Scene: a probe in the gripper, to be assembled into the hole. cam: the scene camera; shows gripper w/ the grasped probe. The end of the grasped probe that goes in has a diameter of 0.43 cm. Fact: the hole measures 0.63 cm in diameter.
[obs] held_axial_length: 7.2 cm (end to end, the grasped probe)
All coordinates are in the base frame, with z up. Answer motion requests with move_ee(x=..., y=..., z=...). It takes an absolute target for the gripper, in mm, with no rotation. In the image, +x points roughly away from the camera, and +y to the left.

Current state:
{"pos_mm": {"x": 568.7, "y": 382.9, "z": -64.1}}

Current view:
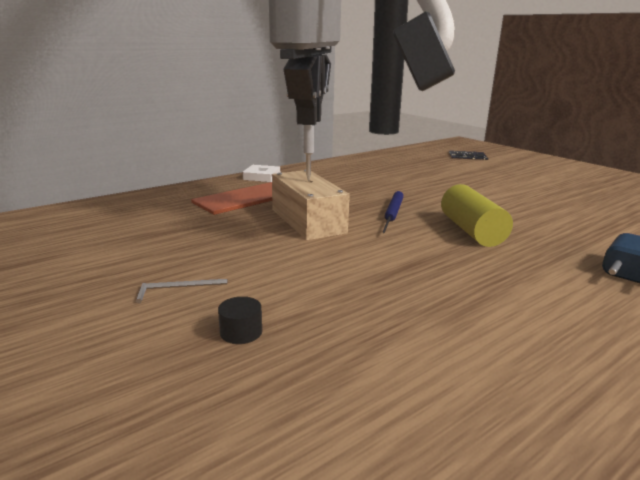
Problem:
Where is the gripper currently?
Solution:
{"x": 568.7, "y": 382.9, "z": -64.1}

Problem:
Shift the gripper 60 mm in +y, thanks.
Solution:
move_ee(x=568.7, y=442.9, z=-64.1)
